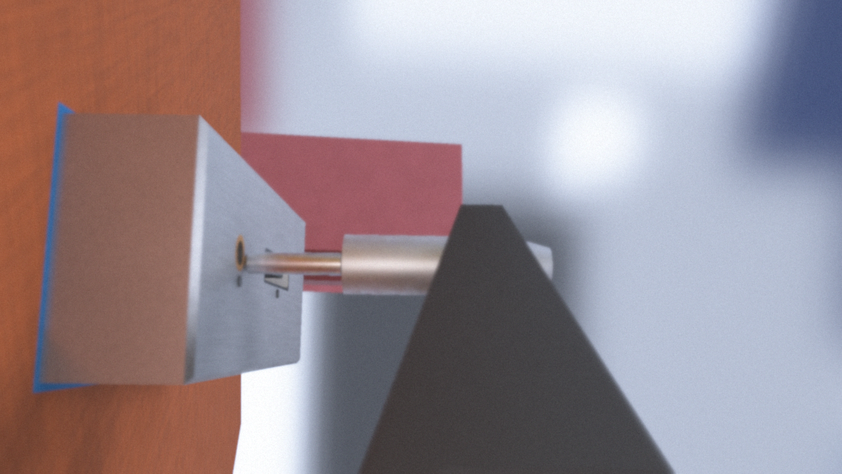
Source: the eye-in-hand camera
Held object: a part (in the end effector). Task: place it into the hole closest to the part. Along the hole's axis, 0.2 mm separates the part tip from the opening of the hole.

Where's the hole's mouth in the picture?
[240, 252]
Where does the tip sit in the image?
[245, 262]
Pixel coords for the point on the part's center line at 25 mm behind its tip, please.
[383, 264]
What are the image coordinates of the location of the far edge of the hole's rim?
[243, 253]
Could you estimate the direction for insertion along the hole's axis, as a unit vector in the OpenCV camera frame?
[-1.00, -0.01, 0.00]
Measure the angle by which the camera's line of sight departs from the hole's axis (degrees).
76
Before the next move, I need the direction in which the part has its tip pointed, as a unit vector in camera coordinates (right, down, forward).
[-1.00, -0.01, 0.00]
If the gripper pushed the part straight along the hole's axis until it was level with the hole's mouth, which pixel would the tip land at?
[245, 262]
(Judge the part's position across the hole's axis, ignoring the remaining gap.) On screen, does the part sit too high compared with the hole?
No
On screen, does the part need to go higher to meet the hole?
Yes
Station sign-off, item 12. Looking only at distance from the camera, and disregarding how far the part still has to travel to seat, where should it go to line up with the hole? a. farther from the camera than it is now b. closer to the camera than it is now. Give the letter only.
b
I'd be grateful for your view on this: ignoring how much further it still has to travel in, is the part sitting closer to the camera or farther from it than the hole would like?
farther
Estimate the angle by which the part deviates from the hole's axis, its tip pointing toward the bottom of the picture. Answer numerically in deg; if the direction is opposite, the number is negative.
0
